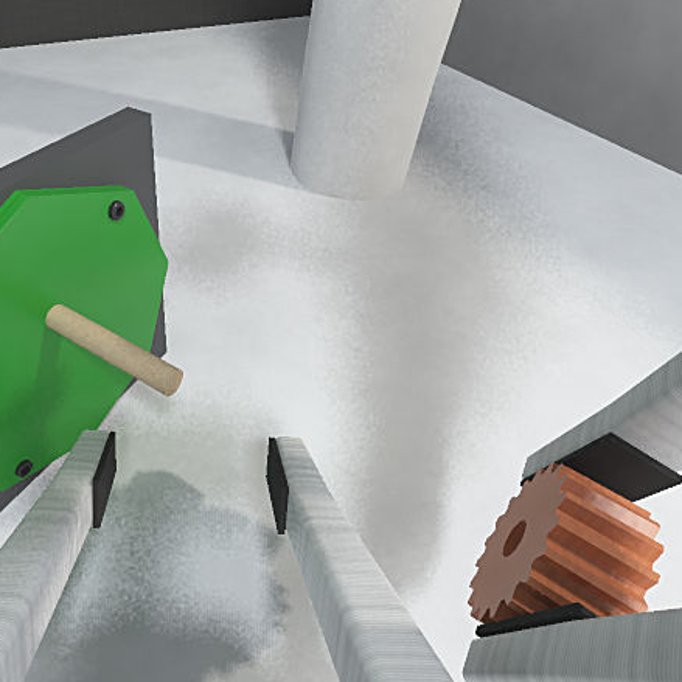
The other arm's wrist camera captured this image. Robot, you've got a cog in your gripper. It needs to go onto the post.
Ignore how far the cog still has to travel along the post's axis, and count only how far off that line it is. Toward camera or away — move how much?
5 mm toward the camera.
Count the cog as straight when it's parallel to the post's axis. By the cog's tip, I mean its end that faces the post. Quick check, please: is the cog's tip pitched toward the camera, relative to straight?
Yes
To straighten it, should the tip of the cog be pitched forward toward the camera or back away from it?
The tip should be pitched back away from the camera.
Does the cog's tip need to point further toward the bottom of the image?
Yes
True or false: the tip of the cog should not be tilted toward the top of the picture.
True
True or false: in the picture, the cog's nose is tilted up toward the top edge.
True
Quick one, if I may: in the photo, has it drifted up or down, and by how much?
Up, 6 mm
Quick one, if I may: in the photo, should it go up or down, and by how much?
Down, 6 mm
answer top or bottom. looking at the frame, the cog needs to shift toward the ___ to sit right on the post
bottom
